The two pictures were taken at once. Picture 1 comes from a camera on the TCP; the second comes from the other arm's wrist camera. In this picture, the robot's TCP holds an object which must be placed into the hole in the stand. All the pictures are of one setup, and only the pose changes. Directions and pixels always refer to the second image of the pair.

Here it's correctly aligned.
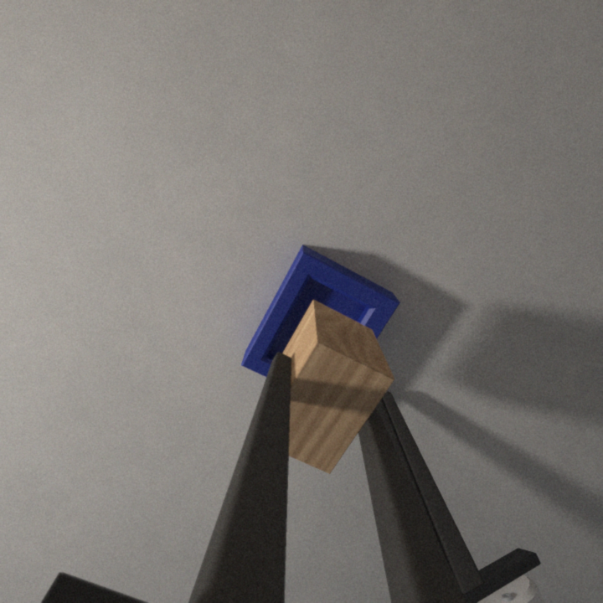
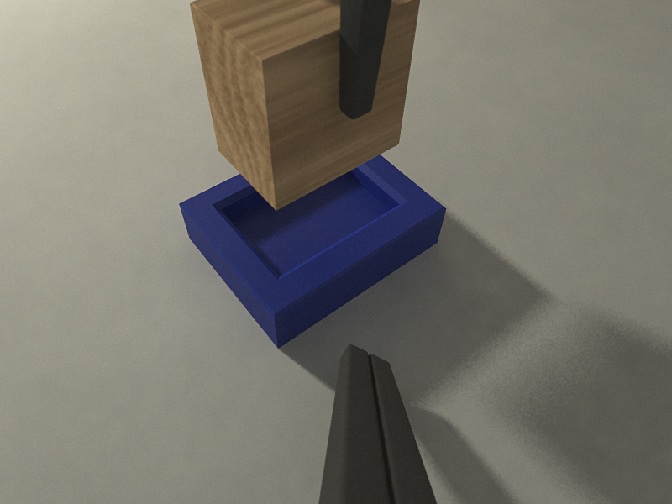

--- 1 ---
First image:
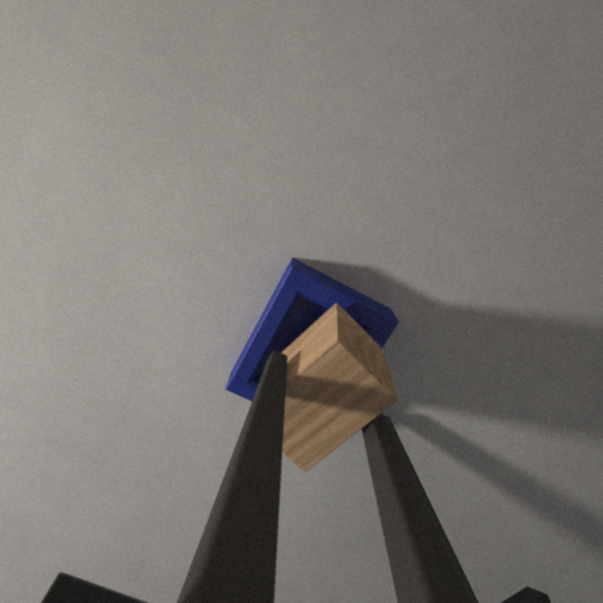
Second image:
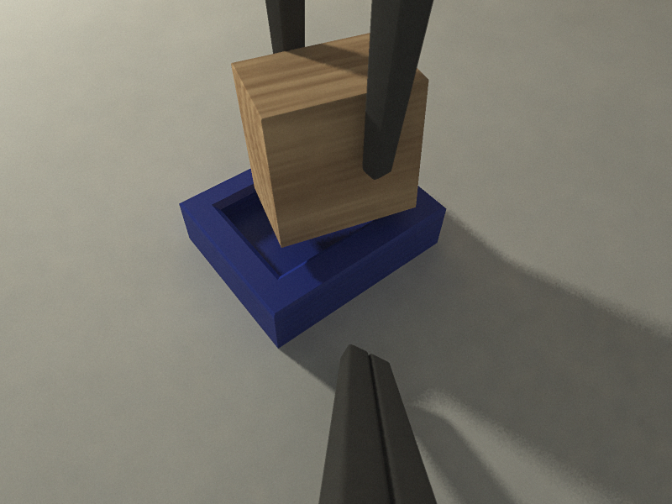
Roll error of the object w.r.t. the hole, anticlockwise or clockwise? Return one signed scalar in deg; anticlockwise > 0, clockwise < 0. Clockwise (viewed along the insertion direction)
-17

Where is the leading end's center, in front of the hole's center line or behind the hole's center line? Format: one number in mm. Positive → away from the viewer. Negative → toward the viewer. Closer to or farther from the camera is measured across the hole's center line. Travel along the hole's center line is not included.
-1.5

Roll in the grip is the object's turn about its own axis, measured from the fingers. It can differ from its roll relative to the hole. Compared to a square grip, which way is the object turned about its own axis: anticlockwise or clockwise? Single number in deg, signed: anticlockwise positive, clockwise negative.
-17

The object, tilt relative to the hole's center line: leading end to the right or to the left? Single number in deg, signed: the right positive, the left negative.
3

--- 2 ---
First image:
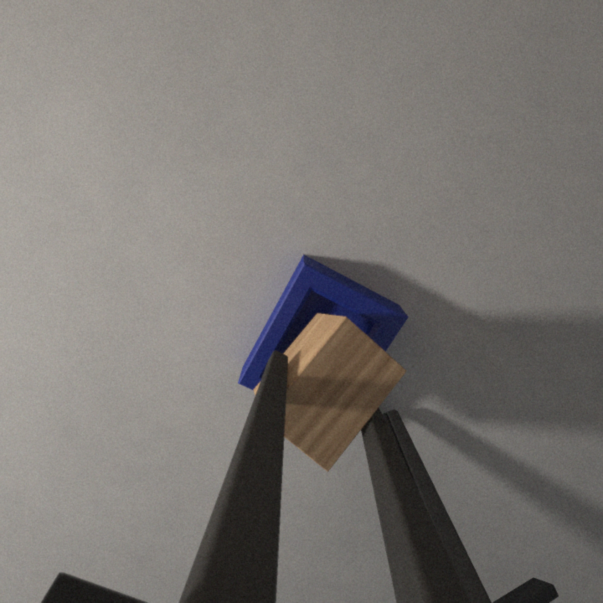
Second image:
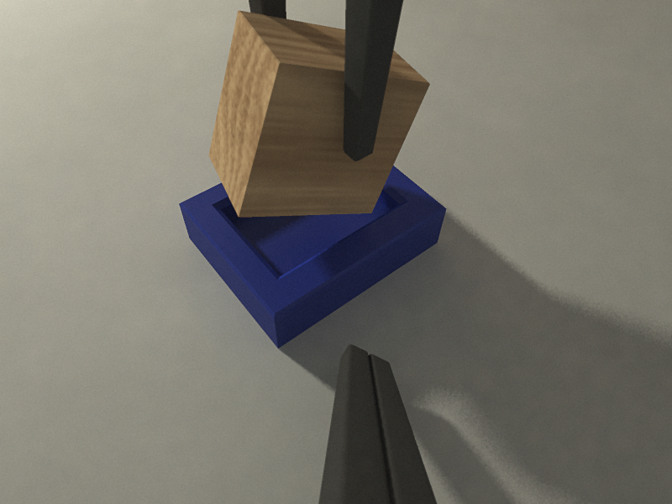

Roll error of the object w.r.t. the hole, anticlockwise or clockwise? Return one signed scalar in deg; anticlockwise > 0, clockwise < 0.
-14

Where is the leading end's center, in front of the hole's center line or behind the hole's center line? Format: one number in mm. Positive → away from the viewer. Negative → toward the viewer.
-2.6

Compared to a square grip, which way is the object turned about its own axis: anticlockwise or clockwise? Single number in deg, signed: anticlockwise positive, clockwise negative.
-14

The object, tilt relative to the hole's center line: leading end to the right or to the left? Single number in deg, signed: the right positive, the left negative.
-18
